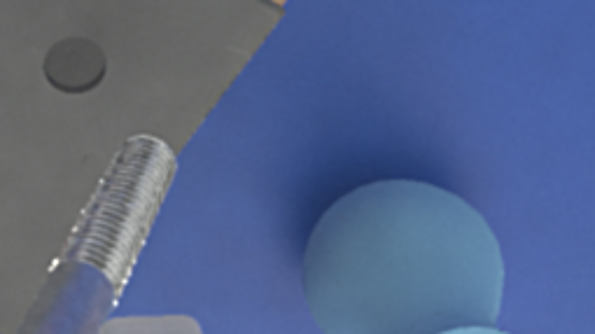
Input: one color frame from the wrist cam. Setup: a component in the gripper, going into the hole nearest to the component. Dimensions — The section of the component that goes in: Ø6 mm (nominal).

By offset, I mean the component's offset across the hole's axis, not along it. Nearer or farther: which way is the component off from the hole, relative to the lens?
Farther
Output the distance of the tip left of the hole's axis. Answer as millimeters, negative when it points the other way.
-5
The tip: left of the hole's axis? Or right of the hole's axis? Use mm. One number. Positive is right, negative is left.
5
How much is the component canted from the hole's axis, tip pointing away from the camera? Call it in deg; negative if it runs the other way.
4.8
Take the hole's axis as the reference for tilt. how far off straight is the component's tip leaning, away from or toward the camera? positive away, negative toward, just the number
+4.8°
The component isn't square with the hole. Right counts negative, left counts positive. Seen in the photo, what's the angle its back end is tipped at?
20.5°
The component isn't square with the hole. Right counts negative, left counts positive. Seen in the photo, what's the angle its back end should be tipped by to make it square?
-20.5°
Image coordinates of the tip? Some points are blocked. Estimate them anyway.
(147, 160)
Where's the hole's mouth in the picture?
(75, 65)
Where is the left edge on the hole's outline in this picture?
(44, 71)
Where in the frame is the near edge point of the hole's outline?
(69, 37)
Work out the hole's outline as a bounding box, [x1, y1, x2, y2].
[43, 37, 106, 93]
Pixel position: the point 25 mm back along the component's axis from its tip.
(68, 314)
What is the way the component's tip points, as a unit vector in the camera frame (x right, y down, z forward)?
[0.33, -0.43, 0.84]
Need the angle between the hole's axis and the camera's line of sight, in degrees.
26.1°
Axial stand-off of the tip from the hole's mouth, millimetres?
8 mm
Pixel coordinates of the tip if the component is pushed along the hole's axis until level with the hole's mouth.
(138, 122)
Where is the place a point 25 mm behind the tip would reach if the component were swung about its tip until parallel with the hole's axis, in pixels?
(186, 327)
